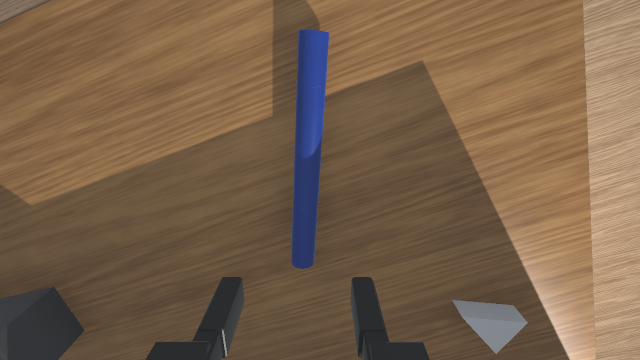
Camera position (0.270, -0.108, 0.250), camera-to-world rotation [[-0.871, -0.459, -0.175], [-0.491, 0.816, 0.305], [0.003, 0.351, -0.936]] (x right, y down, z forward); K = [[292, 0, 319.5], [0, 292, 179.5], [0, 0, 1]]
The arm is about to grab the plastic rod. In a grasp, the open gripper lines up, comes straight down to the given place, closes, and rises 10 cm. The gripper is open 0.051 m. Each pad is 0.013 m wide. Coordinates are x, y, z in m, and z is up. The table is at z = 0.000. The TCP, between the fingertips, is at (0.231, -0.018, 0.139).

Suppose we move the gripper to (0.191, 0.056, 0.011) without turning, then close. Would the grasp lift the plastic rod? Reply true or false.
false

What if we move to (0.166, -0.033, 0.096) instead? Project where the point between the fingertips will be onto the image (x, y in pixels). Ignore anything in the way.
(402, 266)

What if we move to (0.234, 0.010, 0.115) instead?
(272, 293)

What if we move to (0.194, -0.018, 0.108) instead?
(355, 278)

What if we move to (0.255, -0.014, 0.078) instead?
(269, 214)

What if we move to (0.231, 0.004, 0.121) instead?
(281, 295)

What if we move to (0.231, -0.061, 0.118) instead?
(340, 200)

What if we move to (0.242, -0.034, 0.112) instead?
(296, 227)

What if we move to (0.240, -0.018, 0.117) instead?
(285, 255)
